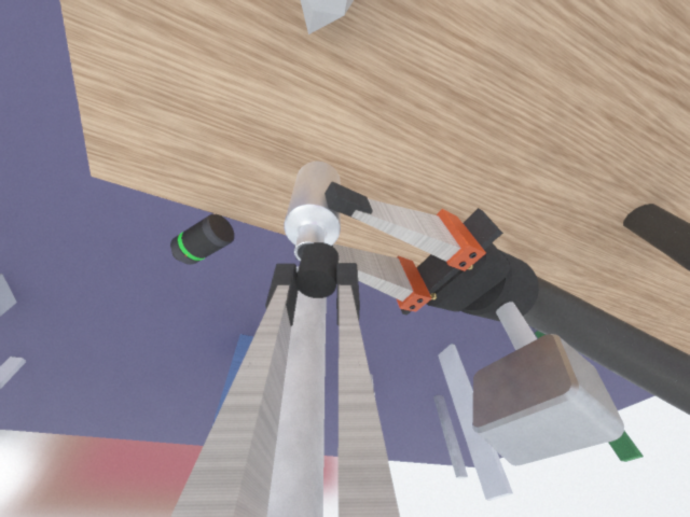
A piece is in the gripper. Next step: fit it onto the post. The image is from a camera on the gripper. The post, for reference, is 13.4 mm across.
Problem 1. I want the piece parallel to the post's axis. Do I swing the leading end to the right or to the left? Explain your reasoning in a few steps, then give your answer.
Leading end at (320, 256)
10 mm back along its center line: (318, 271)
If it were straight, that would be at (319, 271)
The difference has a component of 1.3 px to the left
At about 2.31 px/mm, that's 1.3 / 2.31 = 0.6 mm
Its rear end leans asin(0.6 / 10) = 3° that way, so its leading end points to the right
So: Left
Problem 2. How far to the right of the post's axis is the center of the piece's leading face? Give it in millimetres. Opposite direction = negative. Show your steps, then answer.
Leading end at (320, 256), post at (309, 253)
Gap along the axis ≈ 0.6 mm
Pushed straight on, it lands at (320, 255)
Its miss has a component of 11.8 px to the right
Scale that way ≈ 2.17 px/mm
Offset = 11.8 / 2.17 = 5.4 mm
So: 5.4
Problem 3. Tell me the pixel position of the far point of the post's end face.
(308, 264)
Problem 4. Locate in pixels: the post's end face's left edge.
(294, 252)
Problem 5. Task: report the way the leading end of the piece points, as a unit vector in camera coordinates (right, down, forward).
[0.04, -0.66, 0.75]
